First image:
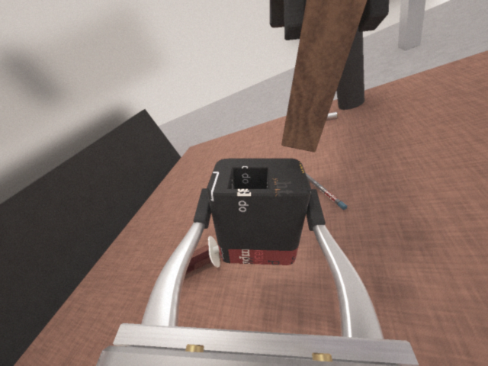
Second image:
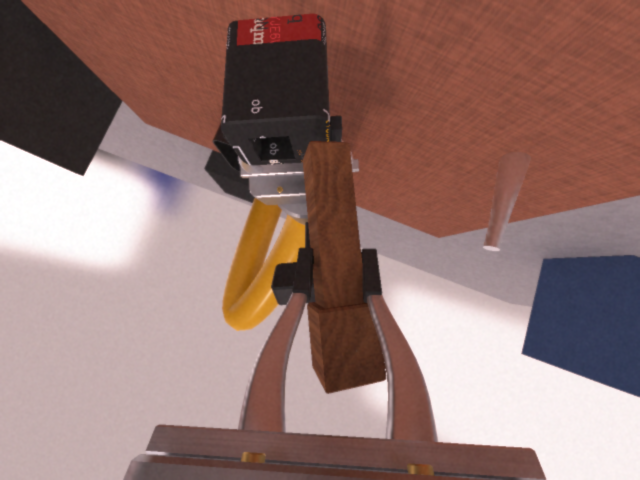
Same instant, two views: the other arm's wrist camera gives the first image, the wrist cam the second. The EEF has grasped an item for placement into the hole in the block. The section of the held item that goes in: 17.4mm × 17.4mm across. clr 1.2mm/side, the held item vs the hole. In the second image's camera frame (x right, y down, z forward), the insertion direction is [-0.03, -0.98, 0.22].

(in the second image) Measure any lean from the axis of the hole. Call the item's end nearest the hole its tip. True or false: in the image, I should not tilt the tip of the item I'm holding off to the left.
True
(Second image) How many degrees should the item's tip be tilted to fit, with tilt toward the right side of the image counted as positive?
4°
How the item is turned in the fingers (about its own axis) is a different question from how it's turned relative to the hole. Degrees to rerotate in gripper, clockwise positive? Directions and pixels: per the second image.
-17°
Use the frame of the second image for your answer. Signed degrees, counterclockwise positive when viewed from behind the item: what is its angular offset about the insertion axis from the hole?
-17
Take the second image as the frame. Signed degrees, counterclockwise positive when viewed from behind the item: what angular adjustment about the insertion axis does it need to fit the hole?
+17
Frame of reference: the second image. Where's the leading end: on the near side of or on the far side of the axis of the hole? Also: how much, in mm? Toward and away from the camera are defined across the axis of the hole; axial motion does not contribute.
20 mm to the near side
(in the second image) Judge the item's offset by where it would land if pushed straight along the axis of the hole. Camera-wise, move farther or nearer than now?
Farther
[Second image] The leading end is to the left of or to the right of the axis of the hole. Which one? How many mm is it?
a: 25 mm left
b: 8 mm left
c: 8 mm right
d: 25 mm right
d
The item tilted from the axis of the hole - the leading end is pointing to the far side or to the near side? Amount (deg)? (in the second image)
8° to the near side
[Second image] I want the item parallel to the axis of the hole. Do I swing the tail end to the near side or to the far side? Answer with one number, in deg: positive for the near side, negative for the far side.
+8
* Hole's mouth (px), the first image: (249, 177)
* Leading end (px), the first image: (299, 141)
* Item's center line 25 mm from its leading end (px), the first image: (312, 92)
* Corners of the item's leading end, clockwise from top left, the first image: (288, 132), (315, 137), (312, 152), (283, 146)
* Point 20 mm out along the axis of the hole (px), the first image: (248, 141)
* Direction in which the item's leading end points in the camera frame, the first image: [-0.01, 0.70, 0.72]
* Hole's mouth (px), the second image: (273, 150)
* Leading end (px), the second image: (324, 150)
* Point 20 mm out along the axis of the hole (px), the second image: (273, 184)
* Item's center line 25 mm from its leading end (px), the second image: (329, 204)
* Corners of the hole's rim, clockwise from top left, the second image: (249, 139), (288, 136), (295, 159), (261, 161)
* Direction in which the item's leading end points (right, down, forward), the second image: [-0.09, -0.99, 0.07]
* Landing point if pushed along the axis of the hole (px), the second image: (323, 125)
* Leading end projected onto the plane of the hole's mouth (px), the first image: (296, 162)
